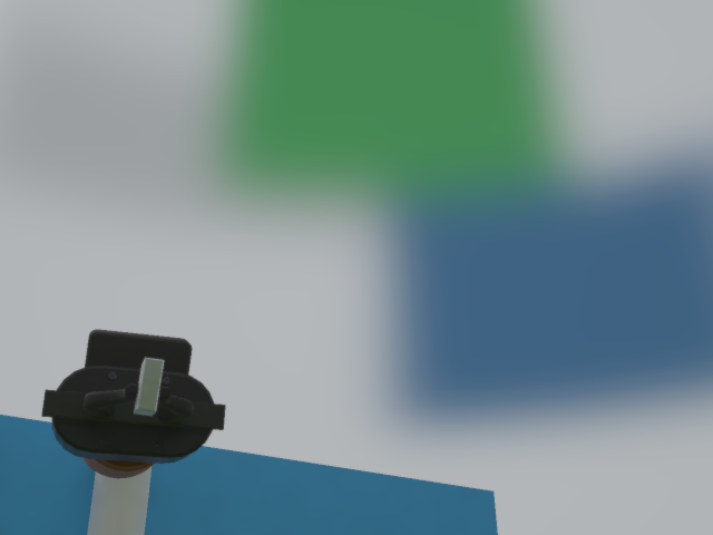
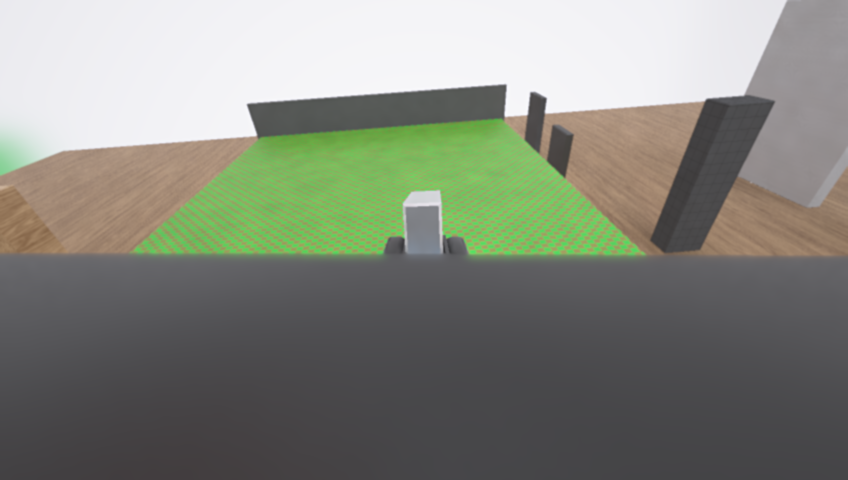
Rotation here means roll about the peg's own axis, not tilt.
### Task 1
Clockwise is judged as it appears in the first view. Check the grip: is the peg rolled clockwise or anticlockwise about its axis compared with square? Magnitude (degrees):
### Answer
clockwise, 3°
